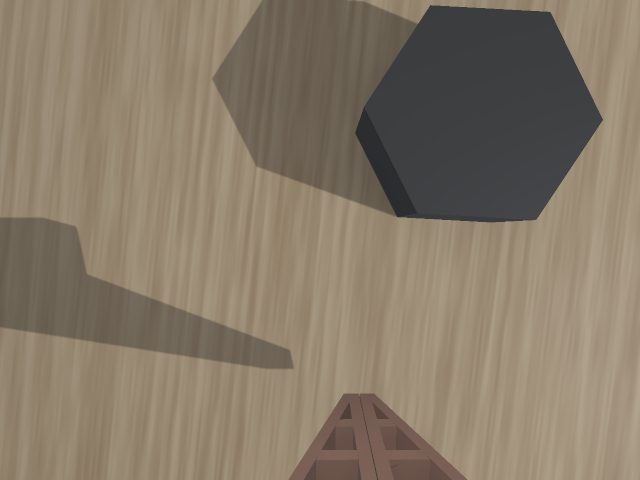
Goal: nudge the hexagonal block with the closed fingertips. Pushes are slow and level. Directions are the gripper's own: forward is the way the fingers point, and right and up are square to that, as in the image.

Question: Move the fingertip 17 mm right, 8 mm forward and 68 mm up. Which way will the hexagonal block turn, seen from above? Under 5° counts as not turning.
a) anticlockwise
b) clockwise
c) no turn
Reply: b
